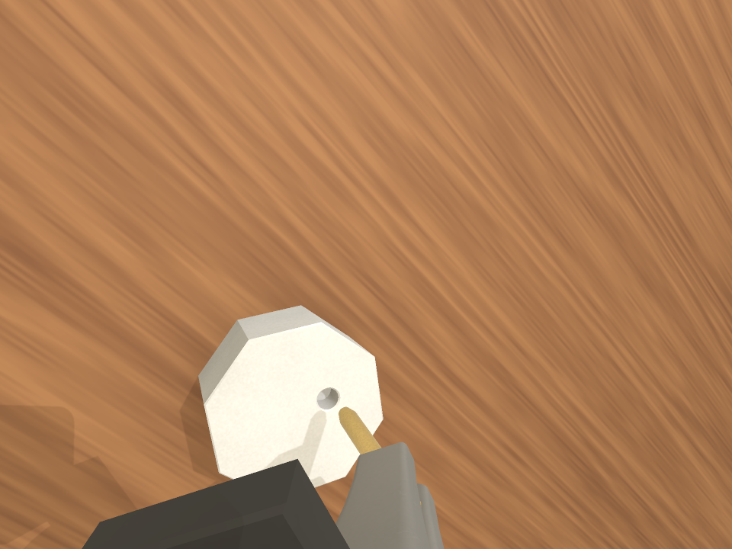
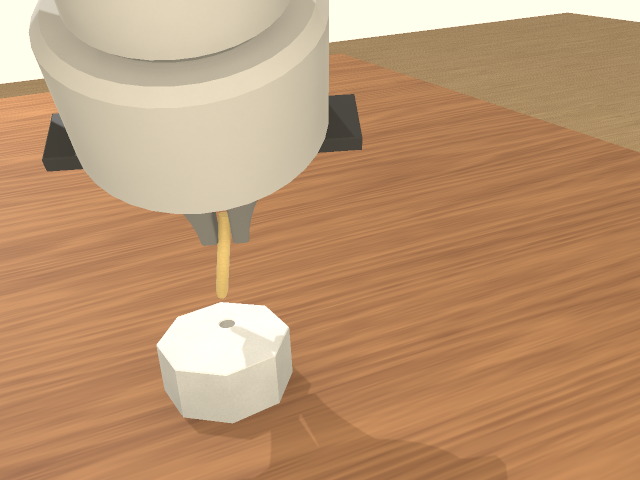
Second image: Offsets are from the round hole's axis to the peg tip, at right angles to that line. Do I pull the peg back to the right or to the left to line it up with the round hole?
right
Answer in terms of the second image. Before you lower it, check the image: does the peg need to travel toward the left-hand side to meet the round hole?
No
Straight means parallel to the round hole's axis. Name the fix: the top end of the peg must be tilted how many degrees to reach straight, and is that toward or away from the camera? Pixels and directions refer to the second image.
3 degrees away from the camera
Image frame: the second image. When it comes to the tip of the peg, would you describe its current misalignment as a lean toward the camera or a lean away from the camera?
Away
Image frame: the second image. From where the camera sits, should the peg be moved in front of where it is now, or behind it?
in front
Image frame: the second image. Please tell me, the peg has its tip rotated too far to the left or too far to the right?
Too far to the left.
